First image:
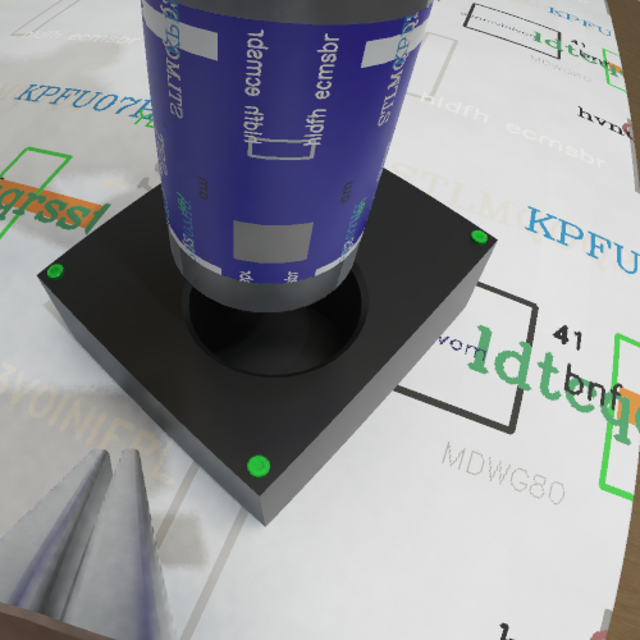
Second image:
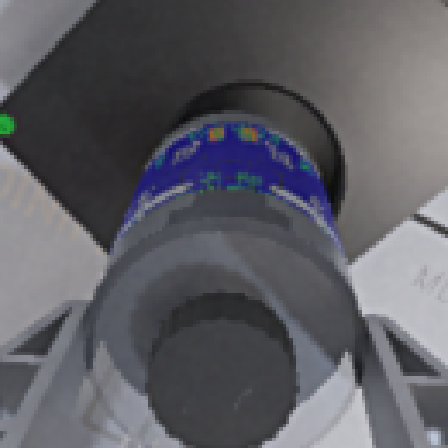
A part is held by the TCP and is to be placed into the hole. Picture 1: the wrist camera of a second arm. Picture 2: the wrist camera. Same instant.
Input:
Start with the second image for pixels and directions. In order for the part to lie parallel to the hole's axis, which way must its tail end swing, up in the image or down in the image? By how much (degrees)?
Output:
Up, 3 degrees
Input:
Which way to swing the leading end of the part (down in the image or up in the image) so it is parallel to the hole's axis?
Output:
Down
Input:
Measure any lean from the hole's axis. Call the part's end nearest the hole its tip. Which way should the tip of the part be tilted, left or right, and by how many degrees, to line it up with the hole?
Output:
Right, 4 degrees
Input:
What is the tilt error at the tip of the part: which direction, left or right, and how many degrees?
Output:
Left, 4°
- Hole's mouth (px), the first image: (275, 293)
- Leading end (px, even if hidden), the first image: (263, 237)
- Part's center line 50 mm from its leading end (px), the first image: (277, 80)
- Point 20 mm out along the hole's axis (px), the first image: (274, 251)
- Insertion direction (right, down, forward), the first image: [-0.02, 0.47, 0.88]
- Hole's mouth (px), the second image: (247, 180)
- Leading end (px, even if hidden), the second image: (230, 202)
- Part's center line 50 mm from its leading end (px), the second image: (227, 266)
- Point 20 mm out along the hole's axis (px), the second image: (242, 195)
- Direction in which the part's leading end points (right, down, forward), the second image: [0.07, -0.38, 0.92]
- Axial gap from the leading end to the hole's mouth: 26.4 mm
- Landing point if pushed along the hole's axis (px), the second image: (238, 181)
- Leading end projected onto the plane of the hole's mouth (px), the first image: (266, 295)
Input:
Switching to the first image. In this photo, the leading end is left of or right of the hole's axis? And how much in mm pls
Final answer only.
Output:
Left, 2.6 mm
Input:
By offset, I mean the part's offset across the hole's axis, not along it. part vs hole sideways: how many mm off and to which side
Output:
2.6 mm, left
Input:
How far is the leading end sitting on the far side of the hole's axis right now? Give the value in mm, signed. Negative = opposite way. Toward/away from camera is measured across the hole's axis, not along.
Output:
-0.5
